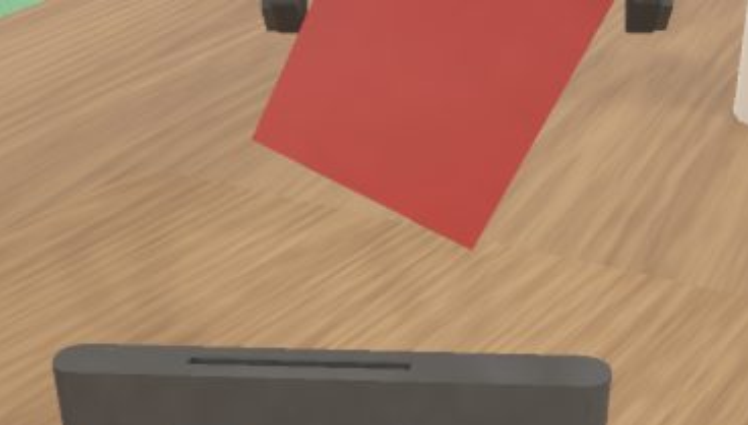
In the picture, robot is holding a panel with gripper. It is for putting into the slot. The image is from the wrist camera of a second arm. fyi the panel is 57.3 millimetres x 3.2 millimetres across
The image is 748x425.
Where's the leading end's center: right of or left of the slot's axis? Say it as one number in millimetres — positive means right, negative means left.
17.4
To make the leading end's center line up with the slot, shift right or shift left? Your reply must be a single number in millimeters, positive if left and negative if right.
17.4
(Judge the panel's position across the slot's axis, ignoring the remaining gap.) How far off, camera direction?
8.5 mm too close to the camera.
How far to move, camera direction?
8.5 mm away from the camera.
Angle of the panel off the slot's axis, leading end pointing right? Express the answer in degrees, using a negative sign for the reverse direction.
-27
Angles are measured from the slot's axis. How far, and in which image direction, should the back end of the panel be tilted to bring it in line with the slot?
27° to the left
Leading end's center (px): (363, 194)
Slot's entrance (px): (298, 362)
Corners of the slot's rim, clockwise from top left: (190, 356), (410, 361), (409, 368), (187, 363)
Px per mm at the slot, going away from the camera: 1.8
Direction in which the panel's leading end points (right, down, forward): [-0.43, 0.76, 0.49]
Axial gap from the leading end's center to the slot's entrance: 47.9 mm
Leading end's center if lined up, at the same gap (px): (289, 183)
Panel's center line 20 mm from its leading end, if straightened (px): (362, 108)
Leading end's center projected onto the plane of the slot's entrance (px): (366, 375)
